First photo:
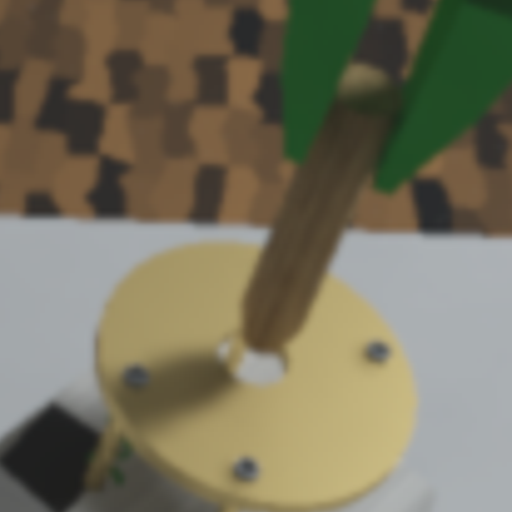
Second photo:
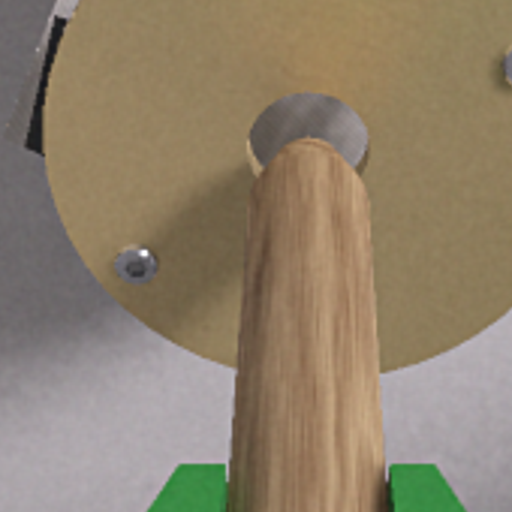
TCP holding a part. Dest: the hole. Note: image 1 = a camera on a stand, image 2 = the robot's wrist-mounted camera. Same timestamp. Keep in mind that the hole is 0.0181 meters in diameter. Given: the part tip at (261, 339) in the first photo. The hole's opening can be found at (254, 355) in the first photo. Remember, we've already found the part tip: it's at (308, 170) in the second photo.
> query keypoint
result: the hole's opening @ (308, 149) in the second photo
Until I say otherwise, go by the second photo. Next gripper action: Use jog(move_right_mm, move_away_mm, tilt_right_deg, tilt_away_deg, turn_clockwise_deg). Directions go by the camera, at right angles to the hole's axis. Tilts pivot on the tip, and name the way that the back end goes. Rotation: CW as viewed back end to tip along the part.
jog(0.0, 0.1, 0, 0, 0)
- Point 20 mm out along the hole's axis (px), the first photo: (277, 302)
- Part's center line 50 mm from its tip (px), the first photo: (320, 201)
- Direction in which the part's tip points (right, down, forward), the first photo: [-0.25, 0.76, 0.60]
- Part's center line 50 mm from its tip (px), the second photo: (307, 391)
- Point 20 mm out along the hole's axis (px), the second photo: (308, 223)
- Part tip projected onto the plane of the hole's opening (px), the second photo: (308, 149)
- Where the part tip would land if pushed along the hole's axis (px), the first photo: (254, 355)
